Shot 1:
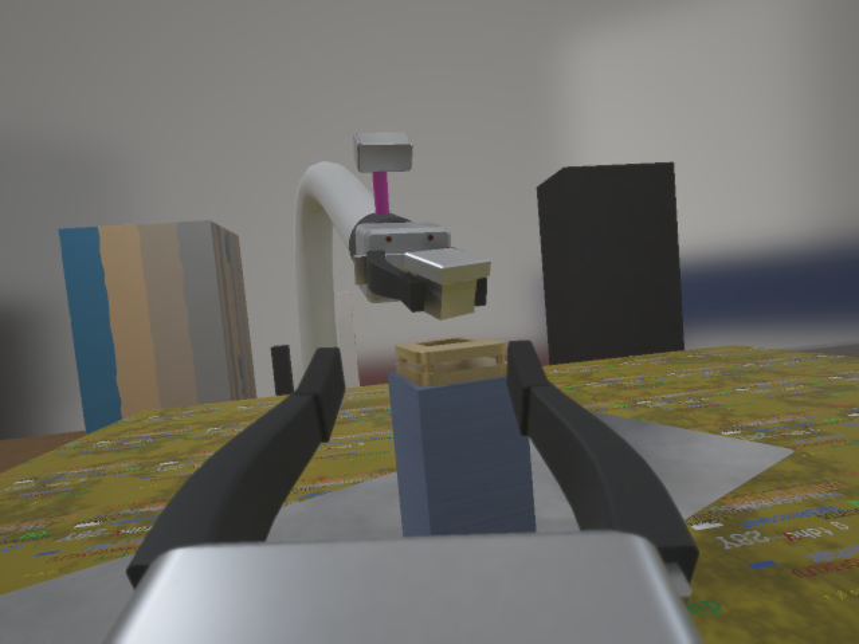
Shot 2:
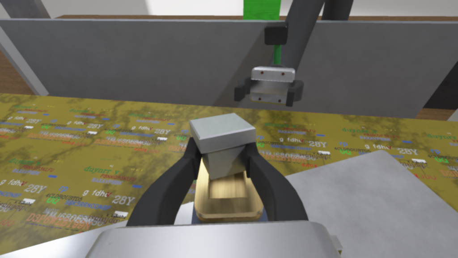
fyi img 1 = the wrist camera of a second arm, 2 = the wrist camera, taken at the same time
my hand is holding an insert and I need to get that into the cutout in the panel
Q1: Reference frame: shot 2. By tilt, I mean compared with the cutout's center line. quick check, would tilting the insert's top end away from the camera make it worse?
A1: yes
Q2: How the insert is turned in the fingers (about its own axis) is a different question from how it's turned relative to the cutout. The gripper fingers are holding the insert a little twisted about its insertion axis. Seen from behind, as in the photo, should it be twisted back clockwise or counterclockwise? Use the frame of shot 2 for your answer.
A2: Clockwise
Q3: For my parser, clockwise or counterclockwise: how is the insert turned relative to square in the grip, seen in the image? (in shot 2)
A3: counterclockwise
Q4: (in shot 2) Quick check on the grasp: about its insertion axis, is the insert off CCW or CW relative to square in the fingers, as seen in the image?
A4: CCW
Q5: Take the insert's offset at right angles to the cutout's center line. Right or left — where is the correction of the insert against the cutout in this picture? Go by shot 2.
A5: Right
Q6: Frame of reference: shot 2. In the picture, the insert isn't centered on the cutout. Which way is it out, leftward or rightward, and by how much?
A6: Leftward, 2.0 mm
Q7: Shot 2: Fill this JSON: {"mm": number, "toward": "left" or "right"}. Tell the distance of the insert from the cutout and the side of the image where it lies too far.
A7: {"mm": 2.0, "toward": "left"}
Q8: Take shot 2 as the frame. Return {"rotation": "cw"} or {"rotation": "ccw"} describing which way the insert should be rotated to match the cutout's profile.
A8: {"rotation": "cw"}
